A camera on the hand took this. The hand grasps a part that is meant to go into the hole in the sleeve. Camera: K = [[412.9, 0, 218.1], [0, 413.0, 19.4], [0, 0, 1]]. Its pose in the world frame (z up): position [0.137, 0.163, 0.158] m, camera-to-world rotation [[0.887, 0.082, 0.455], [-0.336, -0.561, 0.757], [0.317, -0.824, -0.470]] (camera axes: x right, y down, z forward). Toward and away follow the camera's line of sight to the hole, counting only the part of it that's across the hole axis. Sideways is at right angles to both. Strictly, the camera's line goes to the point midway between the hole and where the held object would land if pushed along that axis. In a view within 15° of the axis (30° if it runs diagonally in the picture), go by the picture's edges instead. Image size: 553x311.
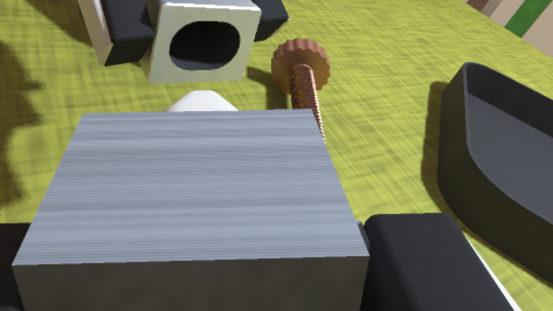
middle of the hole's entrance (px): [205, 46]
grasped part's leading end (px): [202, 102]
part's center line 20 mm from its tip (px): [200, 174]
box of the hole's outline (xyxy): [169, 20, 240, 70]
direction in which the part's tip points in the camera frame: [-0.02, -0.38, 0.92]
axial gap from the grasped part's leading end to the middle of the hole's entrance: 20.8 mm
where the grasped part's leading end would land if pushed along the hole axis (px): [172, 49]

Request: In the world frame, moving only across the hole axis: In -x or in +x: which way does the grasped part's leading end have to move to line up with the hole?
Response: +x

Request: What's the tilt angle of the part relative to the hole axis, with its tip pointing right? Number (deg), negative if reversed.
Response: +16

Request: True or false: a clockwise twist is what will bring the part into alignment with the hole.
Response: True

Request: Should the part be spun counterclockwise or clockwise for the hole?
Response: Clockwise

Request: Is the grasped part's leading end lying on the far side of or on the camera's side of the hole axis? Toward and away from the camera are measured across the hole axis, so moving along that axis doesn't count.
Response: camera's side

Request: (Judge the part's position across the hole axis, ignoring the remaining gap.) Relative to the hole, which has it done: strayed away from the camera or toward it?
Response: toward

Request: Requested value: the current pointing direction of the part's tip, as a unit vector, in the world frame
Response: [0.37, 0.92, -0.13]

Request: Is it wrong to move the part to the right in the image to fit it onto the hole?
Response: No

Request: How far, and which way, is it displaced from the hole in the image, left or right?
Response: 7.4 mm left

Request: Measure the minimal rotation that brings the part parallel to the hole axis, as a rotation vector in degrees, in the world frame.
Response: [0, 3, 21]

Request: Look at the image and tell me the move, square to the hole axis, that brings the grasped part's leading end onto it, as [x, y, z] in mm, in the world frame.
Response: [8.6, 0.2, 1.5]

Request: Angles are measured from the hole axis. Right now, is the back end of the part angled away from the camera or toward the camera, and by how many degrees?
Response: Toward the camera, 15 degrees

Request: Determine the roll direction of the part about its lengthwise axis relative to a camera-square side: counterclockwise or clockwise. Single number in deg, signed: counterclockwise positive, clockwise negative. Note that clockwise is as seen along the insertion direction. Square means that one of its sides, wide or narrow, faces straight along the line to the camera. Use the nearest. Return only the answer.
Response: +2
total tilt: 22 degrees
